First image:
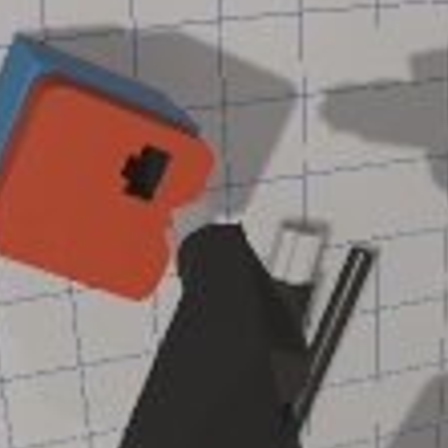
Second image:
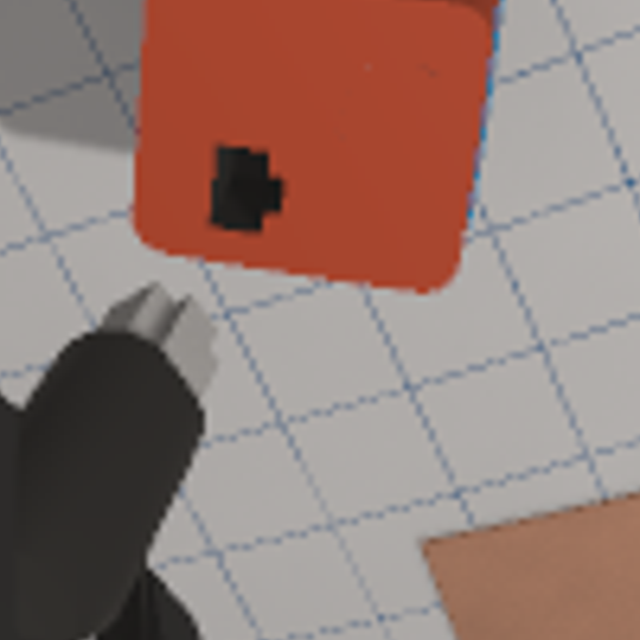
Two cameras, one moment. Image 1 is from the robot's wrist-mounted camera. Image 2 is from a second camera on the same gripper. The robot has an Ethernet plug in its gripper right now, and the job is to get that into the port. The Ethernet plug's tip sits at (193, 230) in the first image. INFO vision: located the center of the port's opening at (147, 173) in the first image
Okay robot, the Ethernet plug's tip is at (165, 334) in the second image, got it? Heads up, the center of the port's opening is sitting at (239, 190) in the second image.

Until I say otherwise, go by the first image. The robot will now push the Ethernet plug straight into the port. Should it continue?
Not yet. Tilt the Ethernet plug's rear end 5 degrees toward the top of the picture, pivoting on its leading end. Roll it 42 degrees clockwise, as seen from its rear end. Shift the Ethernet plug 0.5 mm to the left and 0.8 mm toward the top of the picture. Then guide it straight in.
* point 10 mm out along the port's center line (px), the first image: (158, 187)
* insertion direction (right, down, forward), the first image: [-0.33, -0.39, 0.86]
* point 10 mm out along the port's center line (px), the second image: (222, 227)
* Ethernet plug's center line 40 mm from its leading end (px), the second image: (52, 531)
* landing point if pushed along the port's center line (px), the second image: (233, 186)
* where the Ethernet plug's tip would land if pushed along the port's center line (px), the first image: (150, 176)
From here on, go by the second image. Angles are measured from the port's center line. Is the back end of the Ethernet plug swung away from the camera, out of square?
No
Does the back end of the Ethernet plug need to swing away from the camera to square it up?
Yes
